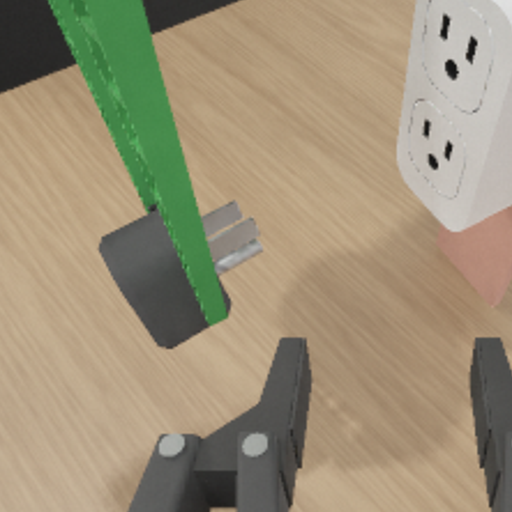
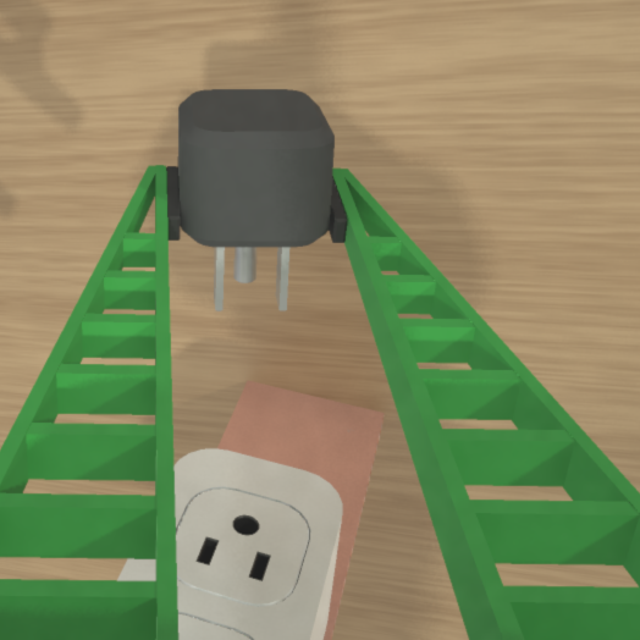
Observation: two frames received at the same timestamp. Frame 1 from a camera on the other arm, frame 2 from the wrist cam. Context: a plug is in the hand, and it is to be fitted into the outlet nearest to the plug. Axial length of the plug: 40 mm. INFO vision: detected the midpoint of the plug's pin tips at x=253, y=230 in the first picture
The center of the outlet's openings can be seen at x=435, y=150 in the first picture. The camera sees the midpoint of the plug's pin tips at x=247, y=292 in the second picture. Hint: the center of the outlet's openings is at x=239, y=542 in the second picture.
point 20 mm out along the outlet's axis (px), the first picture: x=388, y=169
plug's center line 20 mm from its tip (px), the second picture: x=250, y=203
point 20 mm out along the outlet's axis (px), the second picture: x=244, y=478
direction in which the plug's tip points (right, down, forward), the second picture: [0.00, 0.94, 0.35]
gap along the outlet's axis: 71.5 mm
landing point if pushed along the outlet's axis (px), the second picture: x=228, y=545
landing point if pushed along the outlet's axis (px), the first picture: x=439, y=150
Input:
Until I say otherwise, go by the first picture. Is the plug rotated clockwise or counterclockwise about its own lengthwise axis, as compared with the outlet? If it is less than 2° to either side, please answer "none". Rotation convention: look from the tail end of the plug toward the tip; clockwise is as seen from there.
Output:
counterclockwise
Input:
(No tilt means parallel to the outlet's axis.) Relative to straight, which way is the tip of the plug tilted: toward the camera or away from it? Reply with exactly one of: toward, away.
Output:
toward
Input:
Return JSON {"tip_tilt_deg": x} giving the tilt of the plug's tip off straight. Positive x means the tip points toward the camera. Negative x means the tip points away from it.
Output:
{"tip_tilt_deg": 2}
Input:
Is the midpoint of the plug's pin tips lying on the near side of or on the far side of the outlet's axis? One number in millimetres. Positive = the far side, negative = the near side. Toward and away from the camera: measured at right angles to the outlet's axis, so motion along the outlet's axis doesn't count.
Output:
-2.6
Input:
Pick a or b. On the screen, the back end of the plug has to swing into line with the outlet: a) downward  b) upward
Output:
b
